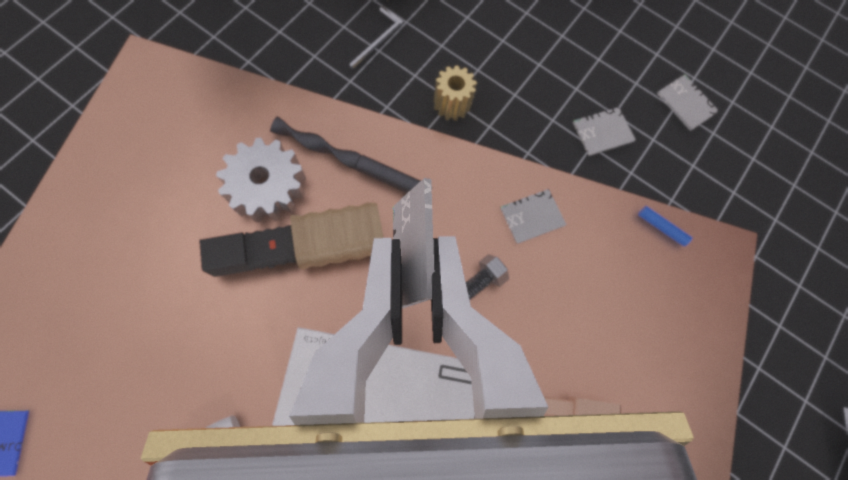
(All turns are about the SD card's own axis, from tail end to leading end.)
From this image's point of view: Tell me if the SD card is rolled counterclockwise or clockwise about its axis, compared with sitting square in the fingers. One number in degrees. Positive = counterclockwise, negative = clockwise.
-23

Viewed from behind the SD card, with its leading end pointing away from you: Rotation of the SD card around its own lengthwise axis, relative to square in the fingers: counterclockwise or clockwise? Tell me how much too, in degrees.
23° clockwise

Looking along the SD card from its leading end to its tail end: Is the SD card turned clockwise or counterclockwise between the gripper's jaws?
Counterclockwise
